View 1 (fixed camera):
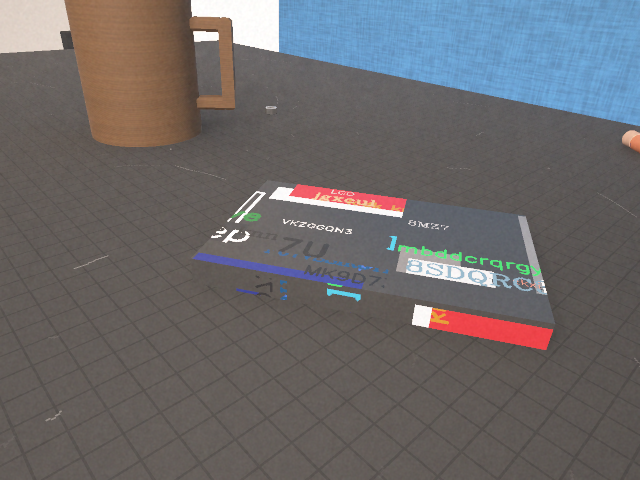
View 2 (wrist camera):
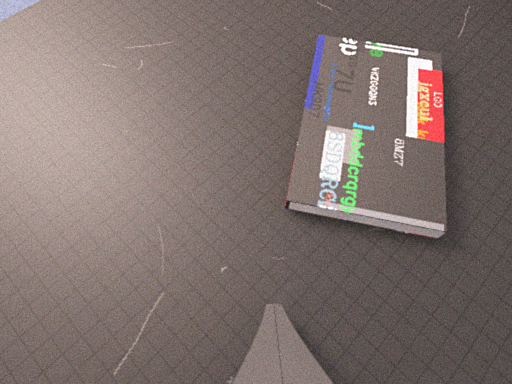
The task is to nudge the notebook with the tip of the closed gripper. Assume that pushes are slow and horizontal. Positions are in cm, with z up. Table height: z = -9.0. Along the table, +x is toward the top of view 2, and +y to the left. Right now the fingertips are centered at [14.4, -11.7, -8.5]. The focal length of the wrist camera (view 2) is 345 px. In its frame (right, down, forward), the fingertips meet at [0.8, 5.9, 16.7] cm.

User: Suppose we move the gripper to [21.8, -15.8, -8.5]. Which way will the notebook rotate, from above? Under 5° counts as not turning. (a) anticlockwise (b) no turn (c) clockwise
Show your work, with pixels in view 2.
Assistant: The push goes from [273, 314] to [341, 179].
In view 2, it goes mostly up.
The center of mass is at [370, 123].
The push's line passes through the center of mass.
Pushing up, through the center of mass, slides it with almost no turn.
Answer: b
